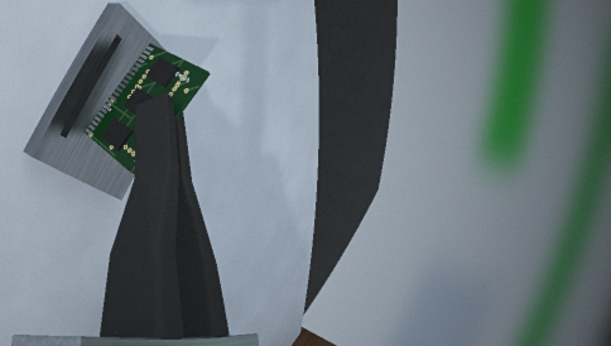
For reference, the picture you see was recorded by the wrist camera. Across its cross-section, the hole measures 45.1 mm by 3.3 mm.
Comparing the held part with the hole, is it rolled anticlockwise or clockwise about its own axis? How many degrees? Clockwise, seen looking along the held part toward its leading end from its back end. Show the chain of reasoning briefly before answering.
Across its leading end, its midline runs from (85, 132) to (150, 44)
Matched to the hole, that would run from (85, 132) to (150, 44)
So it's rolled about 0°
Answer: 0°

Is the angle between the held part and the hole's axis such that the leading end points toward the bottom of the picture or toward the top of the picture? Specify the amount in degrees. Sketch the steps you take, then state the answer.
Leading end at (117, 87)
10 mm back along its center line: (133, 97)
If it were straight, that would be at (134, 92)
The difference has a component of 5.4 px toward the bottom of the picture
At about 2.68 px/mm, that's 5.4 / 2.68 = 2.0 mm
Its back end leans asin(2.0 / 10) = 12° that way, so its leading end points toward the top of the picture
Answer: up, 12°

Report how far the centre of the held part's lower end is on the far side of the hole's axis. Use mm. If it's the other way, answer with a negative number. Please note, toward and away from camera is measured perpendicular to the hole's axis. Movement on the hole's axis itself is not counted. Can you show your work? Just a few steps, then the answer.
Leading end at (117, 87), hole at (91, 85)
Gap along the axis ≈ 4.3 mm
Pushed straight in, it lands at (110, 85)
Its miss has a component of 18.7 px further from the camera
Scale that way ≈ 1.98 px/mm
Offset = 18.7 / 1.98 = 9.4 mm
Answer: 9.4

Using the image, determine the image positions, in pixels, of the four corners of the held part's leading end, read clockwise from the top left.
(149, 43), (151, 45), (86, 132), (84, 131)

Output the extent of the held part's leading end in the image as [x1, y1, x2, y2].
[84, 43, 151, 132]

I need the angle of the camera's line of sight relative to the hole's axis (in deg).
38°

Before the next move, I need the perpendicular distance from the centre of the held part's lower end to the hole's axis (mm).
9.6 mm
